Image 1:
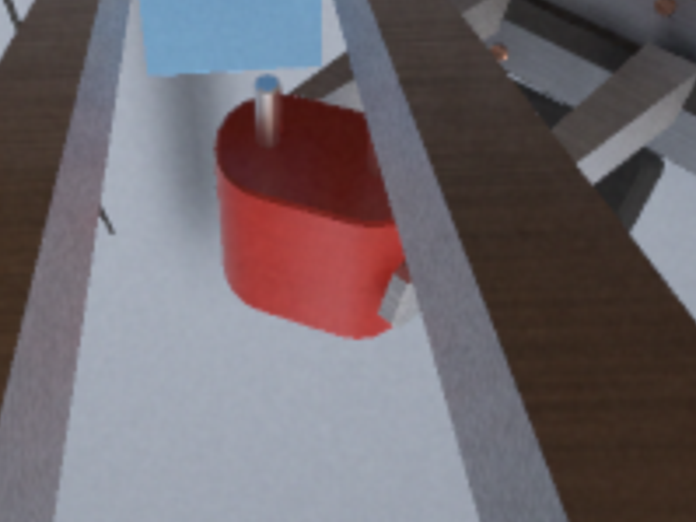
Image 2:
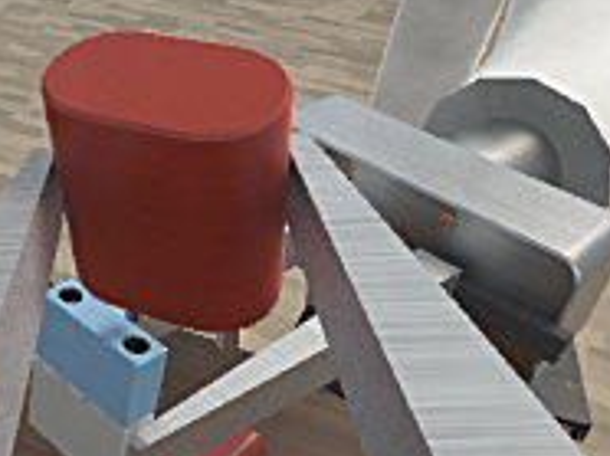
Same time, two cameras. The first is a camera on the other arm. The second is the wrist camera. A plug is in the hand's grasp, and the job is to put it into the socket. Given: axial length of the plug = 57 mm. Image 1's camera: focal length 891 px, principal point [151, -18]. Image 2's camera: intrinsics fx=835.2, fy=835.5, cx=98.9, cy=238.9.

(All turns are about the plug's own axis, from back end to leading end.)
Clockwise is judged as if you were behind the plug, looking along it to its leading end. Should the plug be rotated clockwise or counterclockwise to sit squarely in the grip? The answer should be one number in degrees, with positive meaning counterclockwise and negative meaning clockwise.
+25
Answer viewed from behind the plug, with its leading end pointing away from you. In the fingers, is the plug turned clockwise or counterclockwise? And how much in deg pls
Clockwise, 25 degrees
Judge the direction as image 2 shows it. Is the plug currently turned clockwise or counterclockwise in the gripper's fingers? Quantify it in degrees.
Clockwise, 25 degrees
